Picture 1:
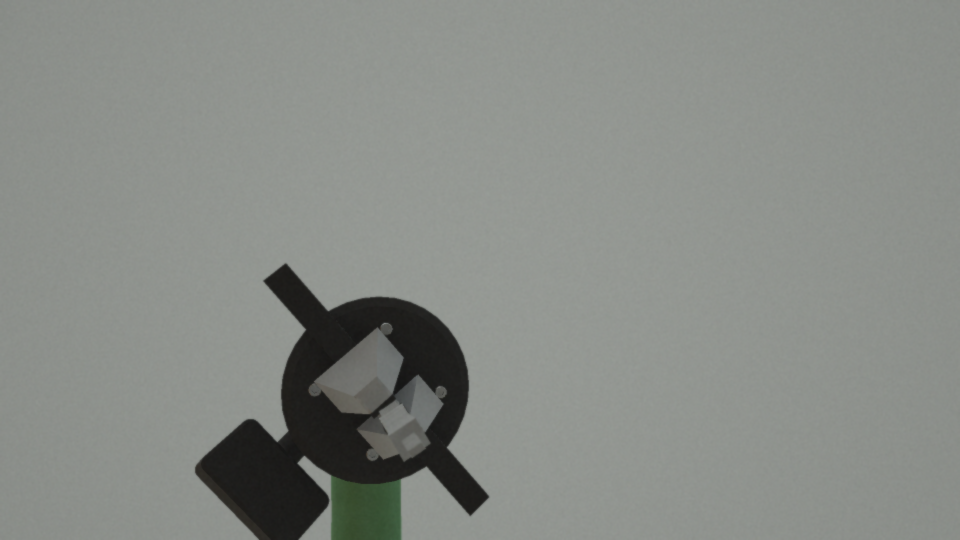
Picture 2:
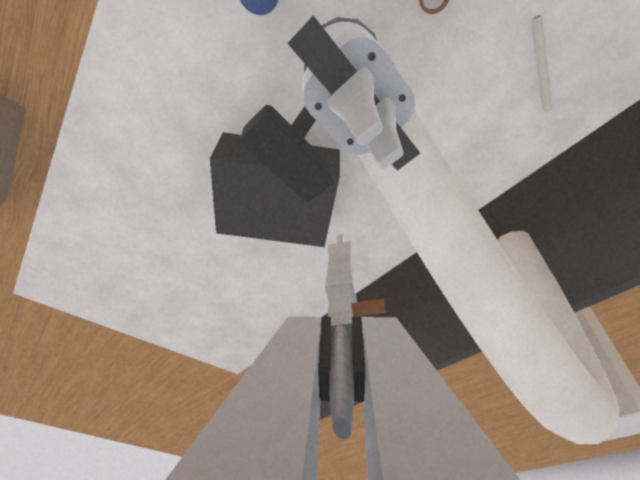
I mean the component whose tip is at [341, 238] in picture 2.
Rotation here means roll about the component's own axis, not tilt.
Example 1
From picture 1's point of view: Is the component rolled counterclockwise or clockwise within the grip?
clockwise
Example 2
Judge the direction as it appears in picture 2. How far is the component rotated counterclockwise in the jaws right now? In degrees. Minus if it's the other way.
10
